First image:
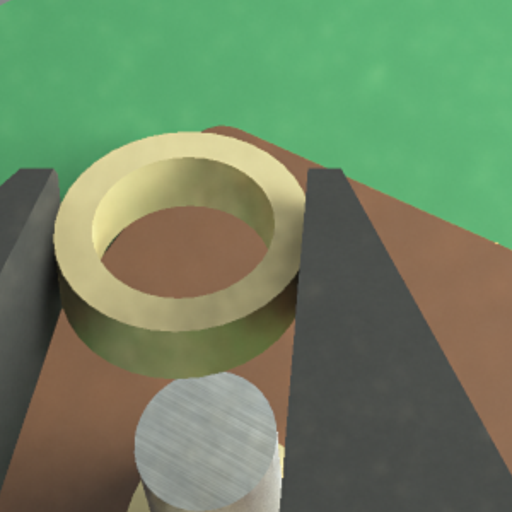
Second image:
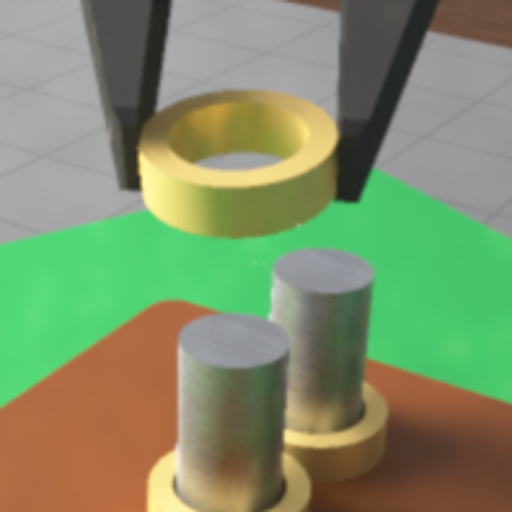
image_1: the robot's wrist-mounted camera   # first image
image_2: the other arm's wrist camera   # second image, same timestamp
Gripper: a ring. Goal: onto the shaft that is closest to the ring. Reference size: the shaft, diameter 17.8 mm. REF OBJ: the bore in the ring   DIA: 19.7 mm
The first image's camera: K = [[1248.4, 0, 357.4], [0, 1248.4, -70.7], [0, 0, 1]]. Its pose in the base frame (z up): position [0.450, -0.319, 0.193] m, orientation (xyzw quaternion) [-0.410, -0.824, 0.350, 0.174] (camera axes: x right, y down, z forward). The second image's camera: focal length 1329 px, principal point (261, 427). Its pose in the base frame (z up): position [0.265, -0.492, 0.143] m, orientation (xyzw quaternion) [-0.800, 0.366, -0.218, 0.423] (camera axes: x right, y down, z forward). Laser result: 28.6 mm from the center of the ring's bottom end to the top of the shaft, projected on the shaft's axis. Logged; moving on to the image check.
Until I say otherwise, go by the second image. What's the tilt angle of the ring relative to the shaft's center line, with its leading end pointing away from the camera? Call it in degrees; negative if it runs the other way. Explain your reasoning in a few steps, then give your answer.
If it were straight, the ring would be seen about 67° from end-on
It's seen about 59° from end-on
Its tail end leans 67 - 59 = 8° towards the camera, so its leading end points away from the camera
Answer: +8
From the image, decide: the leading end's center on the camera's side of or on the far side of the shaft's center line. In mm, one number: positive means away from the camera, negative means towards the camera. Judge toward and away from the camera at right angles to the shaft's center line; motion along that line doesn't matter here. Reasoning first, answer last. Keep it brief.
The second image: leading end at (240, 187), shaft at (234, 339)
The first image: leading end at (185, 272), shaft at (205, 437)
Let g be the gap along the axis, d the offset away from the second image's camera, and s the offset to the right in the second image
s ≈ 0.1 mm
In the second image it looks 21.9 mm out along the axis: 0.87 g + 0.49 d = 21.9
In the first image it looks 17.4 mm out along the axis: 0.42 g - 0.89 d + 0.21 s = 17.4
Solving: g = 28.6 mm, d = -6.0 mm
Answer: -6.0
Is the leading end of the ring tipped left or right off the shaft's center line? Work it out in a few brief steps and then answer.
Leading end at (240, 187)
10 mm back along its center line: (237, 124)
If it were straight, that would be at (242, 120)
The difference has a component of 5.2 px left
At about 7.23 px/mm, that's 5.2 / 7.23 = 0.7 mm
Its tail end leans asin(0.7 / 10) = 4° that way, so its leading end points right
Answer: right
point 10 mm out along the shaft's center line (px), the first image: (198, 401)
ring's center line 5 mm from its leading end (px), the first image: (184, 243)
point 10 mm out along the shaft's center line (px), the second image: (236, 283)
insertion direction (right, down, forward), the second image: [-0.04, 0.84, 0.55]
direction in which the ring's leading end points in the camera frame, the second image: [0.03, 0.75, 0.66]
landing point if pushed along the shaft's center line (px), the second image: (234, 359)
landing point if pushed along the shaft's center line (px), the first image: (206, 390)
